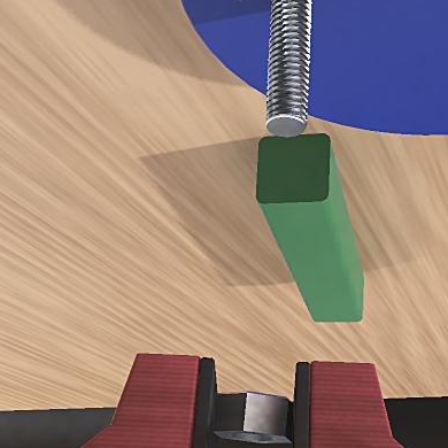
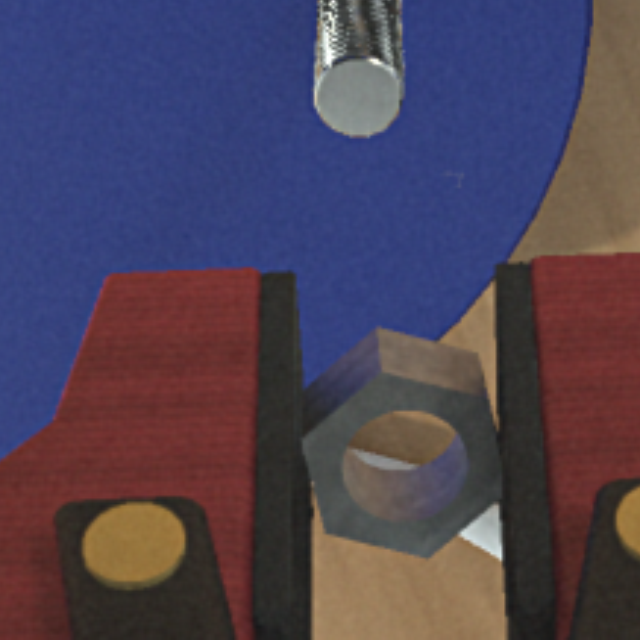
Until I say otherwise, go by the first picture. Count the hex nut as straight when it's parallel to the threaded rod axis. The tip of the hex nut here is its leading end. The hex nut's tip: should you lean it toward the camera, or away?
away
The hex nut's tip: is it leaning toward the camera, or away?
toward
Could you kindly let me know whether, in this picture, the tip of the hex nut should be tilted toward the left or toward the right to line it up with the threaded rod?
The tip should be tilted toward the left.
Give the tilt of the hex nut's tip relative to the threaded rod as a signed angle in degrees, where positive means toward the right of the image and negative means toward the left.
+3°
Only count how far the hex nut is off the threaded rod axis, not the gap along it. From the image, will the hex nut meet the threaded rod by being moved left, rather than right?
No
